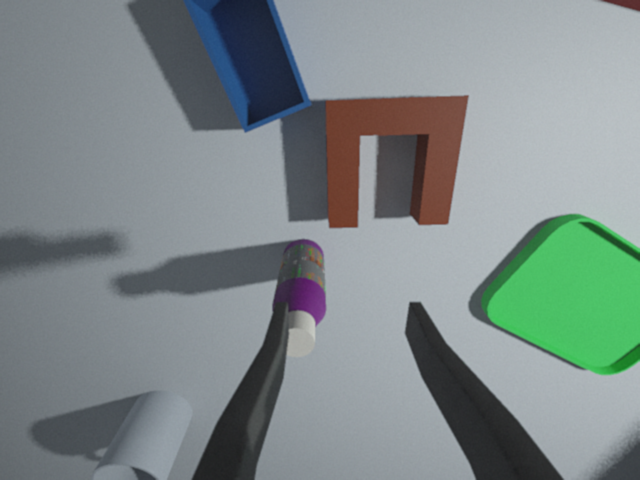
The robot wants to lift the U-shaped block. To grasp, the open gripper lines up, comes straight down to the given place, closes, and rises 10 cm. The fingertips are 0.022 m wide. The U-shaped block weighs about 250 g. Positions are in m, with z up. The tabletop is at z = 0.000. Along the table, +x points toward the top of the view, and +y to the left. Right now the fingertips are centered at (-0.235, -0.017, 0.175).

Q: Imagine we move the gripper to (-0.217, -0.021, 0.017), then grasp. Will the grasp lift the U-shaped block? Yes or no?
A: Yes

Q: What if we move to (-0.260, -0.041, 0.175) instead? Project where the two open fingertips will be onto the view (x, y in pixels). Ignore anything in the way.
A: (330, 353) and (441, 352)

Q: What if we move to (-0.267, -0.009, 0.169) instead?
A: (277, 354) and (383, 353)

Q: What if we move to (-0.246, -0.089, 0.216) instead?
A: (445, 401) and (591, 400)

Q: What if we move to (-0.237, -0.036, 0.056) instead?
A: (320, 235) and (391, 234)
